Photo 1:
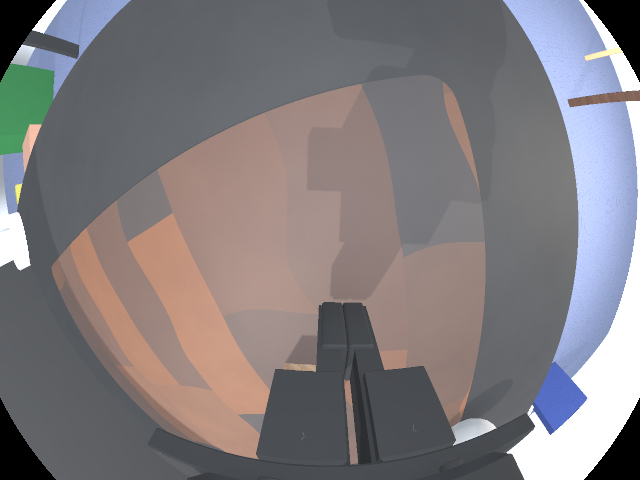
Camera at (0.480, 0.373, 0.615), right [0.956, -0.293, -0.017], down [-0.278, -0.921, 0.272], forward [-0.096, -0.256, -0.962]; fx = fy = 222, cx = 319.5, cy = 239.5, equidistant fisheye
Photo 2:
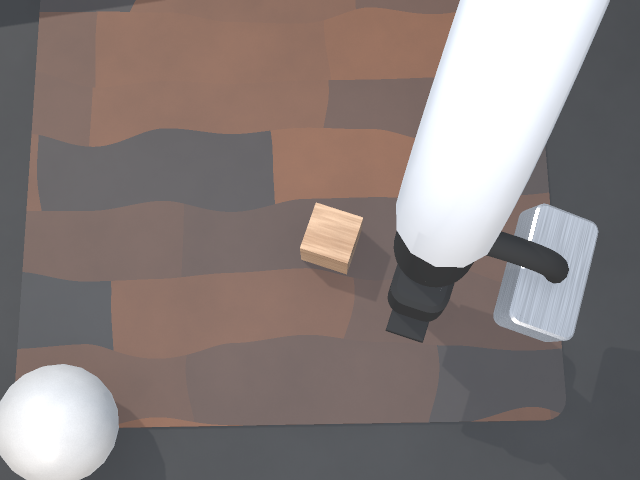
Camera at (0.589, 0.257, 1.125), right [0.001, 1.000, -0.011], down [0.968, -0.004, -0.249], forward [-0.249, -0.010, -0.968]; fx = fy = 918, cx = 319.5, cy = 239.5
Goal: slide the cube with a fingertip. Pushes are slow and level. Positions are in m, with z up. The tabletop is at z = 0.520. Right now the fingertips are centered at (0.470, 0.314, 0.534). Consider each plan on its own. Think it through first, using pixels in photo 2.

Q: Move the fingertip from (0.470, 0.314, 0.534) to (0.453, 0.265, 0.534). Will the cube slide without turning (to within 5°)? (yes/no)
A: Center of mass: (331, 239)
Path: (416, 287) to (341, 263)
Looking along the push, its line passes 0.013 m left of the center of mass.
Pushing on the left turns it clockwise.
Answer: no

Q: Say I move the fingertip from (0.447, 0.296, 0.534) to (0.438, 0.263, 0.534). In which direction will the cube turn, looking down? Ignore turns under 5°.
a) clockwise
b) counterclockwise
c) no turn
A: Center of mass: (331, 239)
Path: (388, 253) to (338, 241)
The line of the push goes through the center of mass.
That leaves almost no lever to turn it.
Answer: c

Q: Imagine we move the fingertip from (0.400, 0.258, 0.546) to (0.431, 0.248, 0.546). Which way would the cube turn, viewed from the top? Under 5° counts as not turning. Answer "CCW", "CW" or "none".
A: Center of mass: (331, 239)
Path: (330, 180) to (314, 226)
Looking along the push, its line passes 0.012 m right of the center of mass.
Pushing on the right turns it counterclockwise.
Answer: CCW

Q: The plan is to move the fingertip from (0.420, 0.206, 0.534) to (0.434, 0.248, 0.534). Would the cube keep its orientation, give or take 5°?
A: Center of mass: (331, 239)
Path: (253, 215) to (315, 235)
The line of the push goes through the center of mass.
That leaves almost no lever to turn it.
Answer: Yes.

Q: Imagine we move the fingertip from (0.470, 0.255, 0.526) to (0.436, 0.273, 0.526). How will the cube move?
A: Center of mass: (331, 239)
Path: (326, 291) to (353, 241)
Looking along the push, its line passes 0.012 m right of the center of mass.
Pushing on the right turns it counterclockwise.
Answer: It slides, and turns counterclockwise by about 35° (seen from above).
